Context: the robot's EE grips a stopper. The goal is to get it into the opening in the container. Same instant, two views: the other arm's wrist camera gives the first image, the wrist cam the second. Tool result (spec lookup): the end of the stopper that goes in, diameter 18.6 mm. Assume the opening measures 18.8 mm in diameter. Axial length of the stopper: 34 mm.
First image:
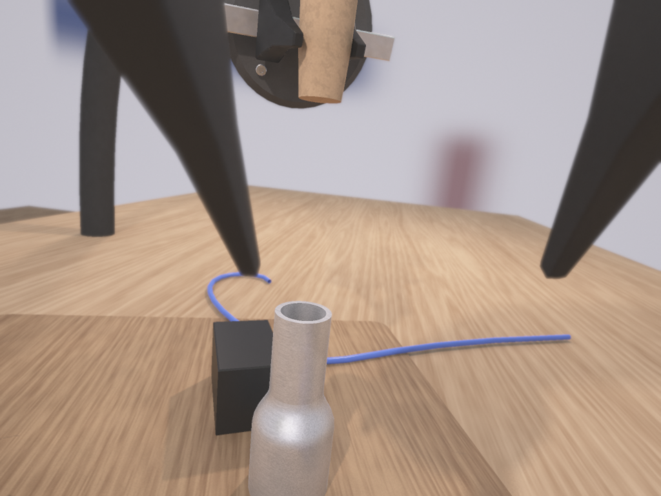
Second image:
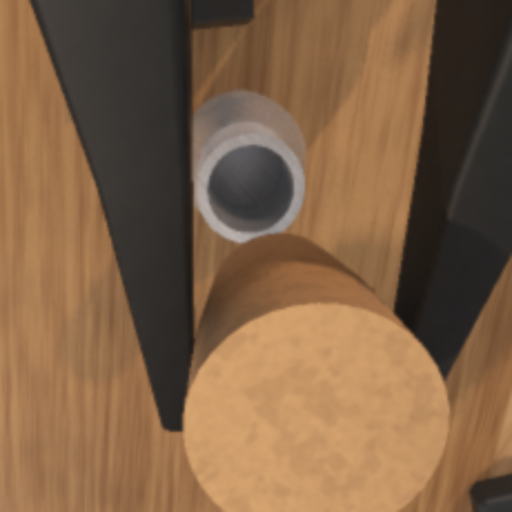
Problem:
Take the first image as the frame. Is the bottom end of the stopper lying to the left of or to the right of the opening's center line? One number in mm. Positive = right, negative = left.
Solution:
-1

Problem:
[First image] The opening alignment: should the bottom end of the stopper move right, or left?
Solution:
right

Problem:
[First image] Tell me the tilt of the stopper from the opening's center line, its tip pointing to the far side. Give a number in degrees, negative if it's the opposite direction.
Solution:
0
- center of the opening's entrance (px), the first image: [303, 311]
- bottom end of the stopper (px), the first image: [320, 100]
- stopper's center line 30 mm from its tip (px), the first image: [328, 8]
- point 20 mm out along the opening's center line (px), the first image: [307, 264]
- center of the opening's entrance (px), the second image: [250, 189]
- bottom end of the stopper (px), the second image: [276, 298]
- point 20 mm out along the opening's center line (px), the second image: [255, 205]
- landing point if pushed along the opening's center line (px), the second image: [245, 191]
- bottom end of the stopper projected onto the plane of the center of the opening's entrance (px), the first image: [301, 311]
